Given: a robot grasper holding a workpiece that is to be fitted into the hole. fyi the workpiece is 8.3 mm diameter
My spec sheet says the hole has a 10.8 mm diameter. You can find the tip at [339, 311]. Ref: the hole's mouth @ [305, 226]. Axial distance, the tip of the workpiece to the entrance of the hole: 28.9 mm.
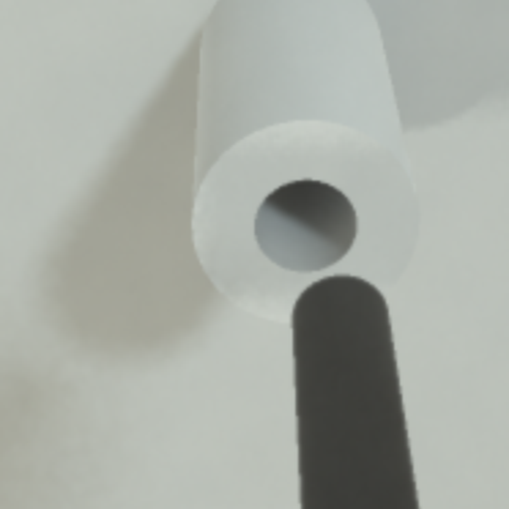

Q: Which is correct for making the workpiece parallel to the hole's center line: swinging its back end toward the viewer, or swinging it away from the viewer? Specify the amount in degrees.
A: 1.2° away

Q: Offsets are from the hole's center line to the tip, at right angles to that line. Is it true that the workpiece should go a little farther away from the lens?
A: Yes

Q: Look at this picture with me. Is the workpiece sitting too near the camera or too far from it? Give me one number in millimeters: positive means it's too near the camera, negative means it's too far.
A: +6.8 mm

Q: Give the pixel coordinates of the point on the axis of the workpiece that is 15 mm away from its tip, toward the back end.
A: [349, 407]

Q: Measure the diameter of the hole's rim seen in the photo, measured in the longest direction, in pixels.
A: 103

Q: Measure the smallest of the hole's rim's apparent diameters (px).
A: 92

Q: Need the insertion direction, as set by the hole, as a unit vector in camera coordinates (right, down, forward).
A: [-0.01, -0.58, 0.82]

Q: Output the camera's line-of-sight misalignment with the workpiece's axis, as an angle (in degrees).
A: 29.8

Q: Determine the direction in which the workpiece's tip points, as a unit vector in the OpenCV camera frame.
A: [-0.01, -0.56, 0.83]

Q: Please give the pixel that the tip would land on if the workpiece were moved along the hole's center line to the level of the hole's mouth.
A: [323, 165]

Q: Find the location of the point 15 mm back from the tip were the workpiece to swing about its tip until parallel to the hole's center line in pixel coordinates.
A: [351, 411]
